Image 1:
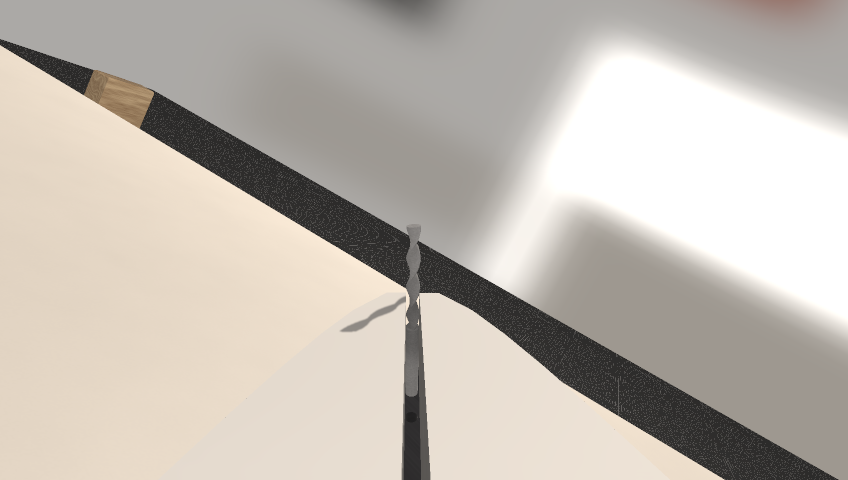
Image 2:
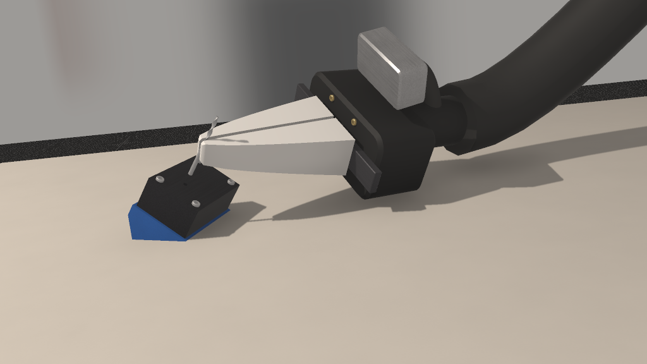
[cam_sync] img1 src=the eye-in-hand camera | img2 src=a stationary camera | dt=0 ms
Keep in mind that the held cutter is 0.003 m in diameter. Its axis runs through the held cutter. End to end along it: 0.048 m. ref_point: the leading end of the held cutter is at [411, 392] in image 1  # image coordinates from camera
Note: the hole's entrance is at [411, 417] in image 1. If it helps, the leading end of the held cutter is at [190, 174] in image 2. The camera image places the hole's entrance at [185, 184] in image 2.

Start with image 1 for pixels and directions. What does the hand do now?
It's lined up and straight, so guide it straight in.
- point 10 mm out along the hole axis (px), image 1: [411, 389]
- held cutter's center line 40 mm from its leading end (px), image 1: [413, 257]
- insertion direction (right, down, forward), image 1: [-0.02, 0.84, 0.54]
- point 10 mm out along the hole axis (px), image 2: [190, 172]
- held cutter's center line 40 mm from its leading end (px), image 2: [212, 126]
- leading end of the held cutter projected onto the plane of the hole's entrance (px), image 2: [185, 184]
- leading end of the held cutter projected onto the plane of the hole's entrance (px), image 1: [411, 416]
